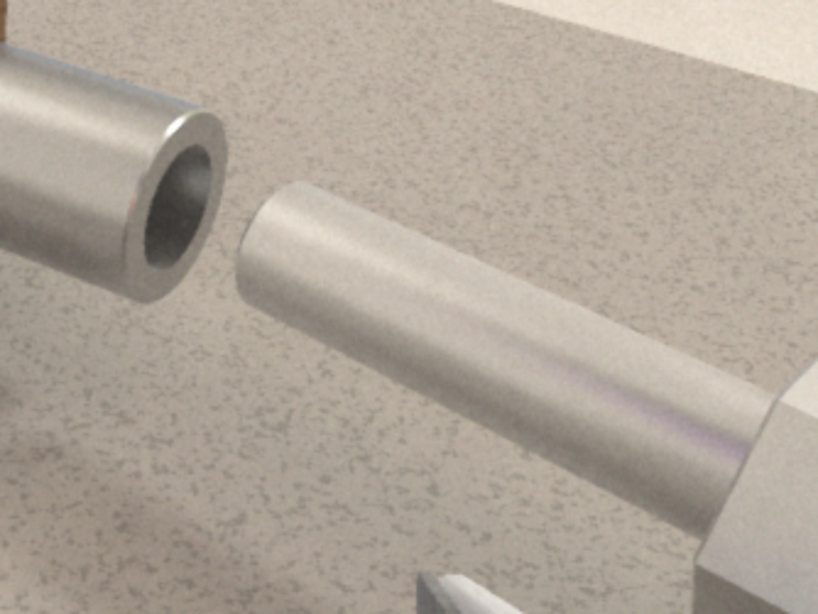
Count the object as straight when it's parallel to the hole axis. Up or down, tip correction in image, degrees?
Down 6°

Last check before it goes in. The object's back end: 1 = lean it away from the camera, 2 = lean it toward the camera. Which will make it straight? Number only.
1

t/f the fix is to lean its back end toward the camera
false
